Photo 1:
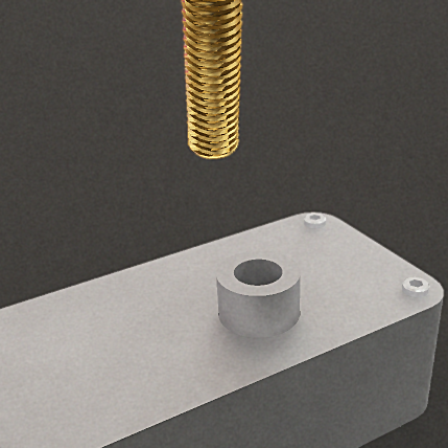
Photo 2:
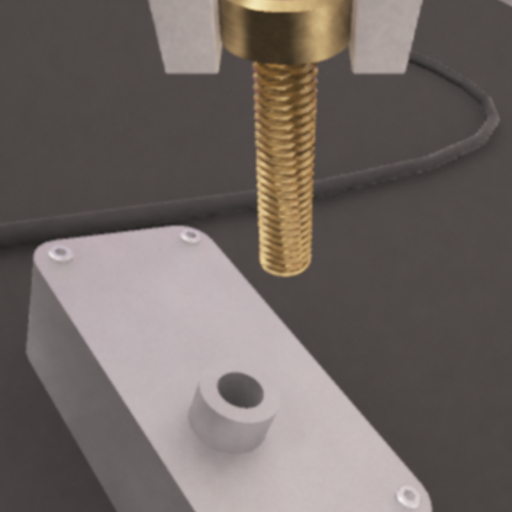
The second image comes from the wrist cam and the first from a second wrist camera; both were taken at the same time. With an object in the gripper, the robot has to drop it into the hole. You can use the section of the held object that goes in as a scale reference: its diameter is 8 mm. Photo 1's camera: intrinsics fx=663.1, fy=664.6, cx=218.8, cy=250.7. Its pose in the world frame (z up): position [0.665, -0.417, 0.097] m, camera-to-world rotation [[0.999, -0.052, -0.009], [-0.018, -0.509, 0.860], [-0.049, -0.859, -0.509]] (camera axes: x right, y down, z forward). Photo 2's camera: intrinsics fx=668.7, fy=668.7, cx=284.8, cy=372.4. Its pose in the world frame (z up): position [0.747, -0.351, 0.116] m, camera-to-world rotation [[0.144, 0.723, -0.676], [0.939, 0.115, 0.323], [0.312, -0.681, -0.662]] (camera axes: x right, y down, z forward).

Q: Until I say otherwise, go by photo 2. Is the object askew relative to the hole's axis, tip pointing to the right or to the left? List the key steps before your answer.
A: Tip at [285, 261]
30 mm back along its center line: [285, 68]
If it were straight, that would be at [359, 72]
The difference has a component of 69.2 px to the left
At about 8.13 px/mm, that's 69.2 / 8.13 = 8.5 mm
Its upper end leans asin(8.5 / 30) = 16° that way, so its tip points to the right
Final answer: Right
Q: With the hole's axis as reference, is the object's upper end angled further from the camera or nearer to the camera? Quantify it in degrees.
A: Nearer, 9 degrees
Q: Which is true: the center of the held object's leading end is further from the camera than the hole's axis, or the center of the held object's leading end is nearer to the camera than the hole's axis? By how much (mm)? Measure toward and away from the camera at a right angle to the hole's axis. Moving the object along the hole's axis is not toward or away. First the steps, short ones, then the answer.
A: Photo 2: tip at [285, 261], hole at [240, 389]
Photo 1: tip at [213, 143], hole at [258, 271]
Let g be the gap along the axis, d the offset away from photo 2's camera, and s the offset to the right in photo 2
s ≈ -1.0 mm
In photo 2 it looks 21.1 mm out along the axis: 0.72 g + 0.7 d = 21.1
In photo 1 it looks -6.5 mm across the axis (right is positive): -0.95 d + 0.31 s = -6.5
Solving: g = 23.0 mm, d = 6.5 mm
Final answer: Further, 6.5 mm
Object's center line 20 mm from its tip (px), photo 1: [212, 27]
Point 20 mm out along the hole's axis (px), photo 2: [276, 302]
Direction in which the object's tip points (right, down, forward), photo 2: [0.00, 0.65, 0.76]
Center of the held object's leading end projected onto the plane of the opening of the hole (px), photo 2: [244, 364]
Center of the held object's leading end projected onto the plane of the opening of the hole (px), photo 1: [220, 269]
